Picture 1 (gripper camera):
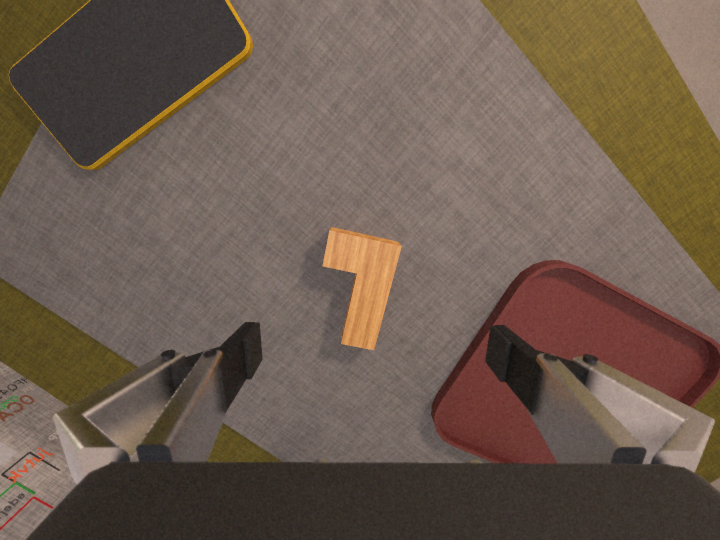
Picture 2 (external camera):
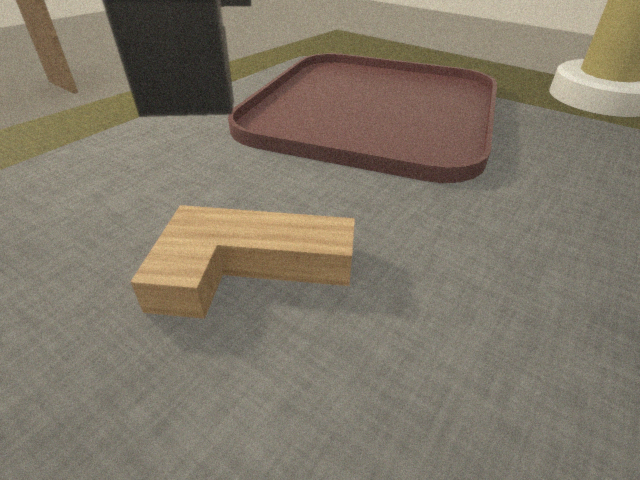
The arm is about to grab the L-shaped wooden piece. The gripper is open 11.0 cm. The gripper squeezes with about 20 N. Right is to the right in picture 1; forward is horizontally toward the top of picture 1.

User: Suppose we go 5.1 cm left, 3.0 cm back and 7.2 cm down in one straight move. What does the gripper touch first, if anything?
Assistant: Nothing
